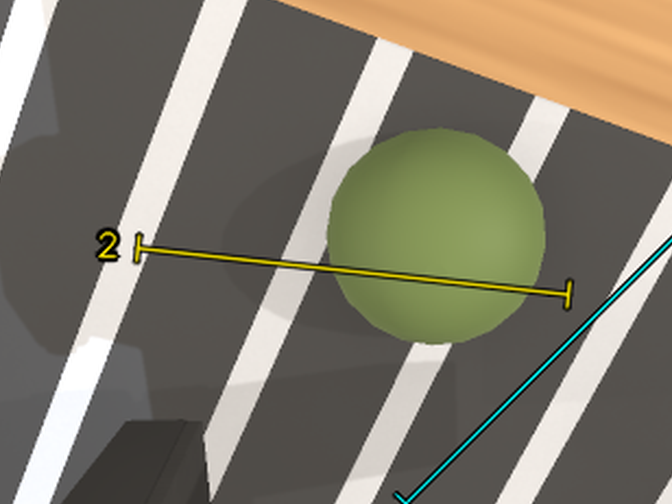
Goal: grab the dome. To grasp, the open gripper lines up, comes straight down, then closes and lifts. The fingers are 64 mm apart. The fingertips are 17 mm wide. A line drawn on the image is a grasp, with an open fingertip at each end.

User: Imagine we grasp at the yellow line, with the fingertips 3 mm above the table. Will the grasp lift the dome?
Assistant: Yes.
